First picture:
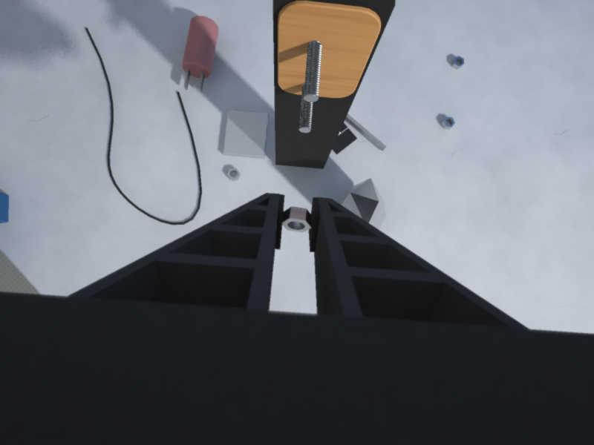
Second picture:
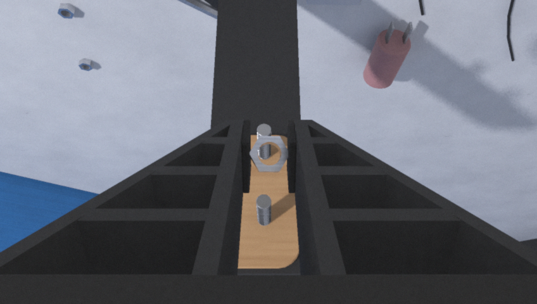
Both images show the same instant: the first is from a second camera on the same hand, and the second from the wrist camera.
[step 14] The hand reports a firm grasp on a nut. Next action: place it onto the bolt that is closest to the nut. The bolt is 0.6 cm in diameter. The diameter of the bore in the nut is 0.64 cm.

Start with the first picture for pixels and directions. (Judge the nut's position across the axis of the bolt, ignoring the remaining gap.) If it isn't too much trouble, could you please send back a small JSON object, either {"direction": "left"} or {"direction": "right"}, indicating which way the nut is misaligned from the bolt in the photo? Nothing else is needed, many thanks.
{"direction": "left"}
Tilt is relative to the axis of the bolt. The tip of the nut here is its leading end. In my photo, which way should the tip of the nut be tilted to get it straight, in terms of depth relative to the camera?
Toward the camera
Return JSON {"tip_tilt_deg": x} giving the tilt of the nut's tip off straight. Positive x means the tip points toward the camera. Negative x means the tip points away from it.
{"tip_tilt_deg": -19}
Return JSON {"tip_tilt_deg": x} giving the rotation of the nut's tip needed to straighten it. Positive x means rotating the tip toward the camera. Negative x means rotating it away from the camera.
{"tip_tilt_deg": 19}
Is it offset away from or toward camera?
Toward
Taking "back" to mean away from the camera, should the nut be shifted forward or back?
back
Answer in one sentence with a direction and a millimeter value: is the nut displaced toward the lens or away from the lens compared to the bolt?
It is displaced 3 mm toward the lens.
